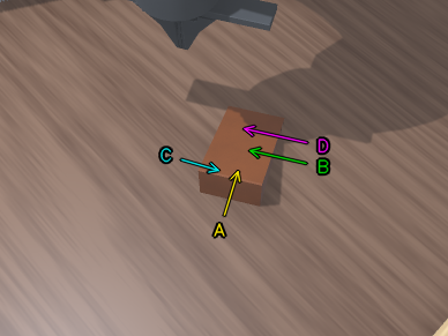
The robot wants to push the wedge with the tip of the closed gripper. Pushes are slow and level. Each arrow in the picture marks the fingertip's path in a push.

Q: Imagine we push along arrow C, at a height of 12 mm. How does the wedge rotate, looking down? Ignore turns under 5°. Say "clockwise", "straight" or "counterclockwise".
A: counterclockwise
